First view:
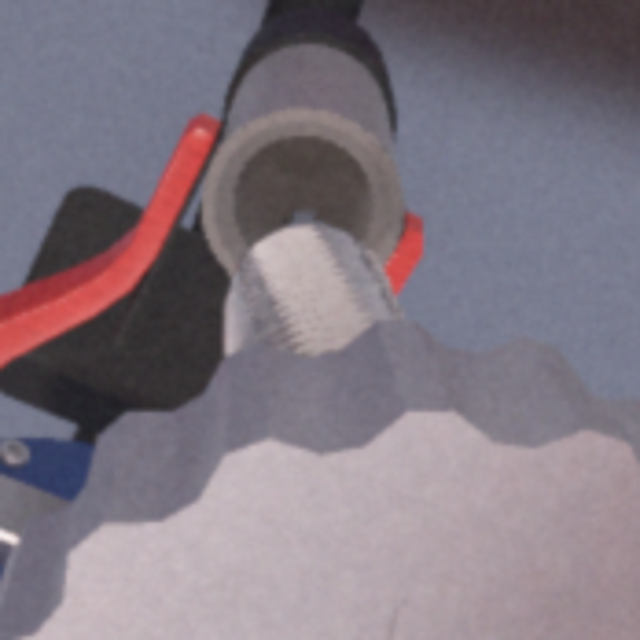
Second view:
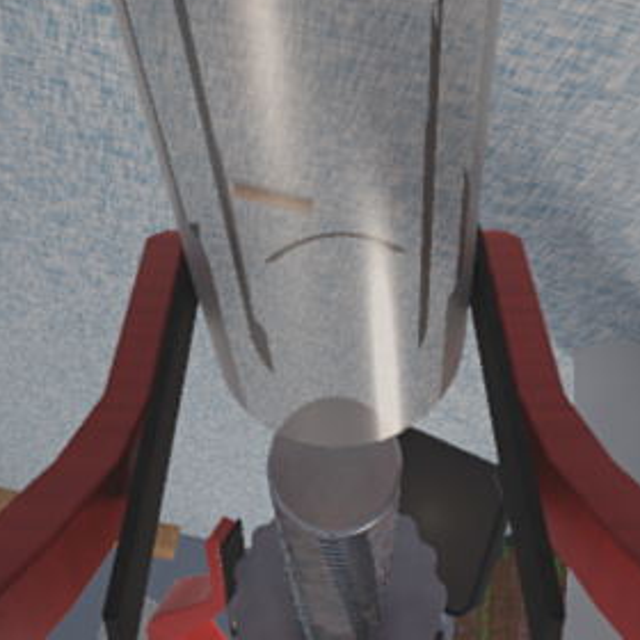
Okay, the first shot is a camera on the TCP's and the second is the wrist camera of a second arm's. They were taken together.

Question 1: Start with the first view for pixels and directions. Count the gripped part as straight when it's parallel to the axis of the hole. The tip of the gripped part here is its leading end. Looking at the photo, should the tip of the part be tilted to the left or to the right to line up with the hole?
To the right.
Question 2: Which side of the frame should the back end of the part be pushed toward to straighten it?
Left
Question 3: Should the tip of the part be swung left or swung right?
It should be swung right.
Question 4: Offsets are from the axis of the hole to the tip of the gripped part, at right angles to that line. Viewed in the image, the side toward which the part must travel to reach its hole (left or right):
Left
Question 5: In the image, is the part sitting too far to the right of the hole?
Yes
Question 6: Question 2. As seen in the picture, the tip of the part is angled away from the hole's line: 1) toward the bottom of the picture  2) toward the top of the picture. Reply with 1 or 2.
1
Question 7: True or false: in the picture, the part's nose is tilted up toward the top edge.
False
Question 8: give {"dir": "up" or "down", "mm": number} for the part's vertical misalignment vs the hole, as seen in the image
{"dir": "down", "mm": 2.0}
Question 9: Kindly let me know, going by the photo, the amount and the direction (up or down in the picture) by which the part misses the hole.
Down, 2.0 mm
